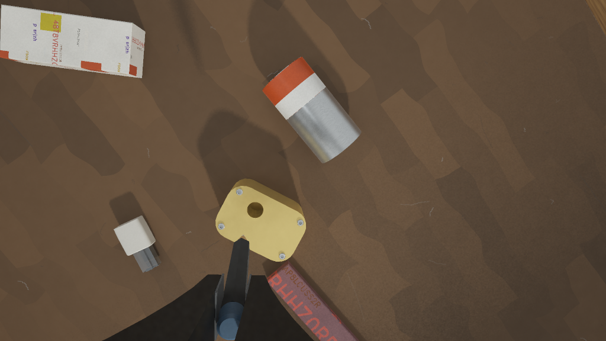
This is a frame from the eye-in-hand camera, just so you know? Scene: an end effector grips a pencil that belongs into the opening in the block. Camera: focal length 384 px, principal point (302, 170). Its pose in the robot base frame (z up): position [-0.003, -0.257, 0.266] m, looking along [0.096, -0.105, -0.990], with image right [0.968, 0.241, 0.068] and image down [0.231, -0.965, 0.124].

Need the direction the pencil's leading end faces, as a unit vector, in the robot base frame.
[-0.05, -0.01, -1.00]
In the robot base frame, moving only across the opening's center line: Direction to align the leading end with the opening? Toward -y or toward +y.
+y
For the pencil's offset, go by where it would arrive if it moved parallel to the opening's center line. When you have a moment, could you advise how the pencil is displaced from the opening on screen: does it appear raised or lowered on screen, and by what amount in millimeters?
Lowered, 7.2 mm
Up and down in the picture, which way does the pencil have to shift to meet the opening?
Up
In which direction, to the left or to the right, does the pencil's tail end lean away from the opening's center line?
Right
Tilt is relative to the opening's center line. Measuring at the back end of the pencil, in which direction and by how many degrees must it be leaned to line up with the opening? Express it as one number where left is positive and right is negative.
+3°
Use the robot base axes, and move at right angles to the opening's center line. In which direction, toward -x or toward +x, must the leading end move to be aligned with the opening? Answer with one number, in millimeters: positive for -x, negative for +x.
-3.1
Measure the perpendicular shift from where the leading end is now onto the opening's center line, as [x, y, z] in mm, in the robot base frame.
[3.1, 8.2, 0.0]
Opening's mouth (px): (255, 210)
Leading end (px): (243, 235)
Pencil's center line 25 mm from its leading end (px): (241, 250)
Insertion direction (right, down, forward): [-0.07, -0.12, 0.99]
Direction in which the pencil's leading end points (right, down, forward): [-0.11, -0.13, 0.99]
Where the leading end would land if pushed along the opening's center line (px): (247, 221)
